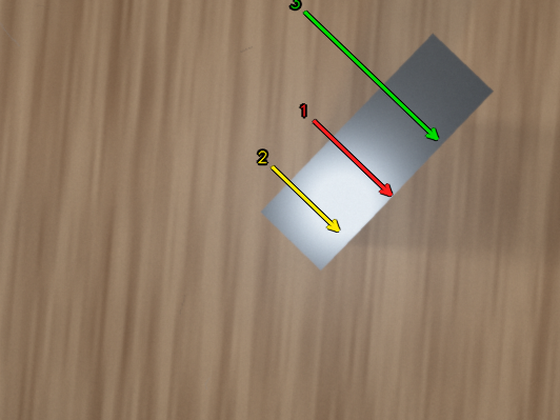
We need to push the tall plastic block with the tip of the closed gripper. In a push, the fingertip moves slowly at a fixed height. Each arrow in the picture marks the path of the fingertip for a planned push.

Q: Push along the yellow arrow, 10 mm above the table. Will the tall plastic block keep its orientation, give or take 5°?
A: No
